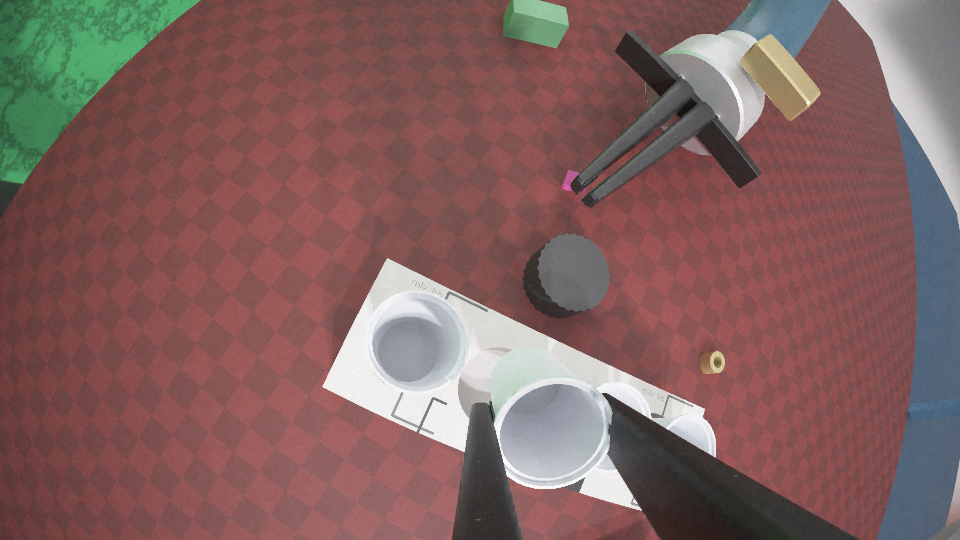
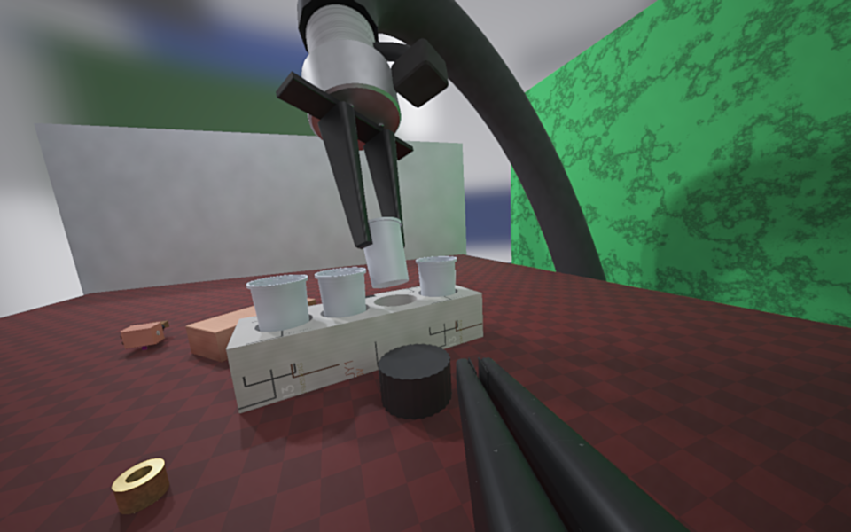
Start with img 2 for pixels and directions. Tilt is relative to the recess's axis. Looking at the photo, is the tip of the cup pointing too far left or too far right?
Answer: It's pointing too far right.
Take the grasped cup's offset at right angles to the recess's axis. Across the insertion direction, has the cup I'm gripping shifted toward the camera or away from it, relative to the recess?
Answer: It has shifted toward the camera.
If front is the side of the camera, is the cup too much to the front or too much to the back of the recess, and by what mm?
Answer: Too much to the front, 6.5 mm.
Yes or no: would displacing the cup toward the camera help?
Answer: No
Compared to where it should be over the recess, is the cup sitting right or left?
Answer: left
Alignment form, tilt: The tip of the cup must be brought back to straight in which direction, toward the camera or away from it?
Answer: The tip must be brought back 21° away from the camera.
